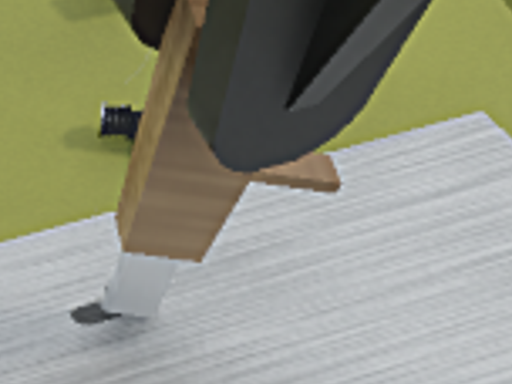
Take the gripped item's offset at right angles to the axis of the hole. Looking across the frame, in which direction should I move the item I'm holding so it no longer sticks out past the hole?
To the left.
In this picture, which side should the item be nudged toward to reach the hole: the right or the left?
It should be nudged toward the left.
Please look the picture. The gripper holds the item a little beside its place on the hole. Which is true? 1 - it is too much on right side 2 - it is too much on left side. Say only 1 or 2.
1
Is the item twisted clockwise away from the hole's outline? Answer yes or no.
Yes
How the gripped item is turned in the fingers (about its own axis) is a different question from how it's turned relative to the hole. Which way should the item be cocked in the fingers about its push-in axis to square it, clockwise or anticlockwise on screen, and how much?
anticlockwise, 22°
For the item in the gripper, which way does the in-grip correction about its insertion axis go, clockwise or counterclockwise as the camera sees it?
counterclockwise
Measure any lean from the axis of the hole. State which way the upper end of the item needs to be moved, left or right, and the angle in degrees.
Left, 11 degrees
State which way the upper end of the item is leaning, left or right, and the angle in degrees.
Right, 11 degrees
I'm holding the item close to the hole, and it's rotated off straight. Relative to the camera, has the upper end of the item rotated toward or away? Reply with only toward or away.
away
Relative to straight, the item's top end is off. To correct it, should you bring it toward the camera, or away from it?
toward
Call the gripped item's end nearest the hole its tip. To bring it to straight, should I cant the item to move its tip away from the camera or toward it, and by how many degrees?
Tip away from the camera, 4°
